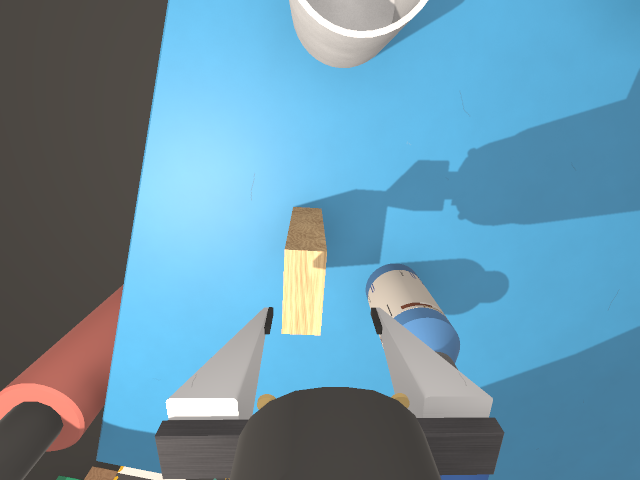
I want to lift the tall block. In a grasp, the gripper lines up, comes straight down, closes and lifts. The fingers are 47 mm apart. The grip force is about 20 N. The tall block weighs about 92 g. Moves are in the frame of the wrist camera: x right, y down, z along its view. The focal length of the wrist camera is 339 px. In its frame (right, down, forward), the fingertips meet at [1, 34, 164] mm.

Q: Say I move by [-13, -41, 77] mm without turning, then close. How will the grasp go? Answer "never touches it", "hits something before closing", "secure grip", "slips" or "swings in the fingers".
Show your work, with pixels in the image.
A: Open fingertips: [270, 230] and [336, 231]
Their height above the table: 62 mm
Way in: clear.
The fingers overlap it by 44 mm from their tips.
Width at the pads: 24 mm
Once gripped, the pads press on it head-on.
Weight: about 92 g
Center of mass: [304, 261], 28 mm horizontally from the middle of where it's gripped
The pads can hold that.
Answer: secure grip
